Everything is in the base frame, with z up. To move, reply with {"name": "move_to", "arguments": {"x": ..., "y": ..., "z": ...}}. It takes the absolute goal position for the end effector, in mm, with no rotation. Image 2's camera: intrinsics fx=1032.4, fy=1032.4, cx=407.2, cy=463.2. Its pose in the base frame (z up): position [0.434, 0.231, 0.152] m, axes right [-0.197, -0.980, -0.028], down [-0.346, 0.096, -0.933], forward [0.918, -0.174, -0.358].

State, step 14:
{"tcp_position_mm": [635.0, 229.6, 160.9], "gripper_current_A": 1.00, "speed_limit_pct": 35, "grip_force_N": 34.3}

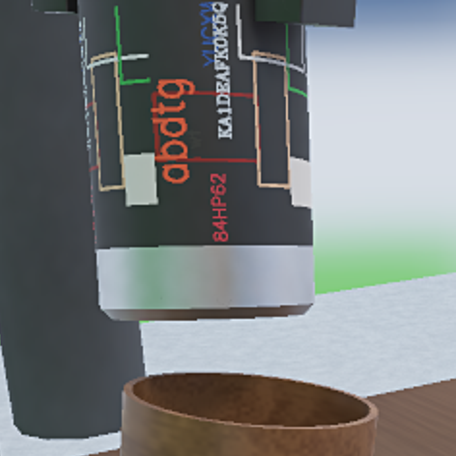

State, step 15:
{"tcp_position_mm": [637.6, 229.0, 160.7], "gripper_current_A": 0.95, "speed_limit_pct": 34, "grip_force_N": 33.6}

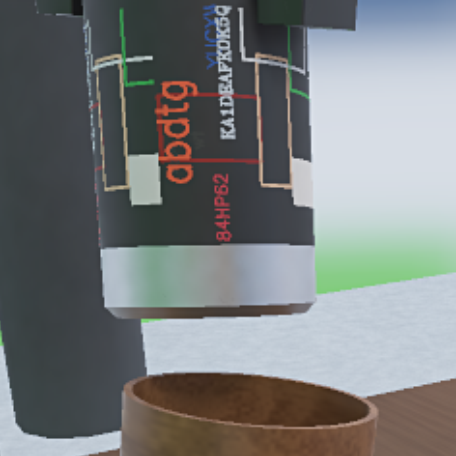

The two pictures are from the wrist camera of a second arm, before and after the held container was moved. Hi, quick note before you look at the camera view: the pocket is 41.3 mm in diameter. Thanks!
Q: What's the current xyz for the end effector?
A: [637.6, 229.0, 160.7]

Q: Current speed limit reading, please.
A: 34%

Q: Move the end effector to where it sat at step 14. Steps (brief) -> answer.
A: Now at [637.6, 229.0, 160.7]
Move by [-2.6, 0.6, 0.2]
x: 637.6 - 2.6 = 635.0
y: 229.0 + 0.6 = 229.6
z: 160.7 + 0.2 = 160.9
Final answer: {"name": "move_to", "arguments": {"x": 635.0, "y": 229.6, "z": 160.9}}
